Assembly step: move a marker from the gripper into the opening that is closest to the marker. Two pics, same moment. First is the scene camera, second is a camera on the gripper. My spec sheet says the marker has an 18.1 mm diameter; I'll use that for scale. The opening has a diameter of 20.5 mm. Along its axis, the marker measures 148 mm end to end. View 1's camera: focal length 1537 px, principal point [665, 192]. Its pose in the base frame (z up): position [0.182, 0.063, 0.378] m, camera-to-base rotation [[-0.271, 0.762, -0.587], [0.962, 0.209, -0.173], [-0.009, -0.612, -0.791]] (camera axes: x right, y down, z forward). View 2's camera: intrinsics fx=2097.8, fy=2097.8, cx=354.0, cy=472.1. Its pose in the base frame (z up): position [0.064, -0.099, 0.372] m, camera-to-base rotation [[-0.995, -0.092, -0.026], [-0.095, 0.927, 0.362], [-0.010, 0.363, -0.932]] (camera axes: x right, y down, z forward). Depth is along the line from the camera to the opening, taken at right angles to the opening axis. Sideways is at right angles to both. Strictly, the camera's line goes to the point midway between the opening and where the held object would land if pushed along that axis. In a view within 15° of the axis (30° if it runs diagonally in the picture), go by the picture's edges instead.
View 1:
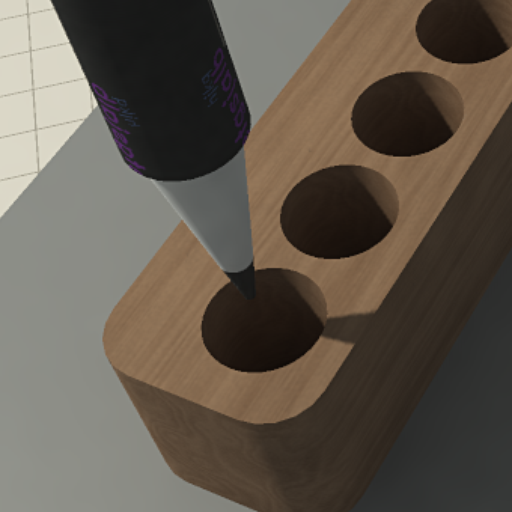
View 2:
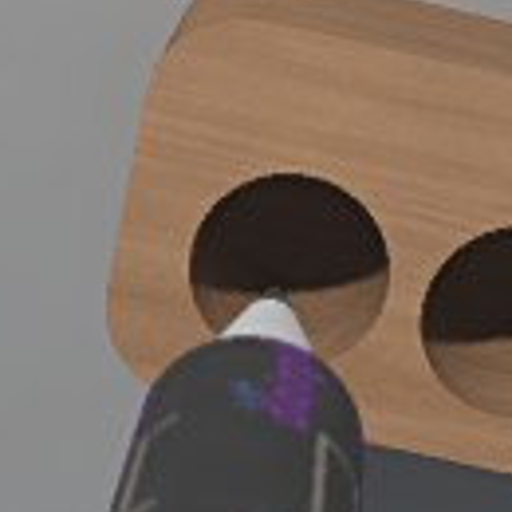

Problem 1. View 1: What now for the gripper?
Shift the marker 1 mm to the far side. Then guide it straight in.
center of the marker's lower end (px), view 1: [250, 295]
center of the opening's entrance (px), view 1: [264, 319]
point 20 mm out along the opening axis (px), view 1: [236, 248]
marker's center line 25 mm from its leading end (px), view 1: [212, 200]
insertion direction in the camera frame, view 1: [0.01, 0.61, 0.79]
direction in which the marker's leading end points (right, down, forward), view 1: [0.01, 0.61, 0.79]
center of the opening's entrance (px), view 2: [289, 272]
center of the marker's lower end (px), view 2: [274, 295]
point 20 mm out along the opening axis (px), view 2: [281, 331]
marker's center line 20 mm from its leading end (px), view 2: [263, 360]
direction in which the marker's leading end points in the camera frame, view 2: [0.01, -0.37, 0.93]
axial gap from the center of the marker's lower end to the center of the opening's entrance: 9 mm
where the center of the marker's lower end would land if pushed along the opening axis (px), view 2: [278, 271]
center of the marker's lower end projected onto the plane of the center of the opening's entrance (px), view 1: [261, 324]
